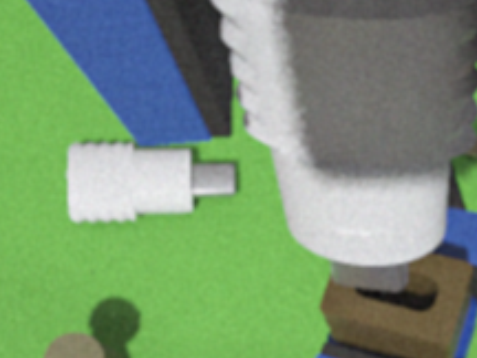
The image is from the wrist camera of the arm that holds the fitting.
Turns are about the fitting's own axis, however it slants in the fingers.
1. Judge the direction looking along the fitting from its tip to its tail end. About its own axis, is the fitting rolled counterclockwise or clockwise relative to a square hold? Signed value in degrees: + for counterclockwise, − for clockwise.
10.0

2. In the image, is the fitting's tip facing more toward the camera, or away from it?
away
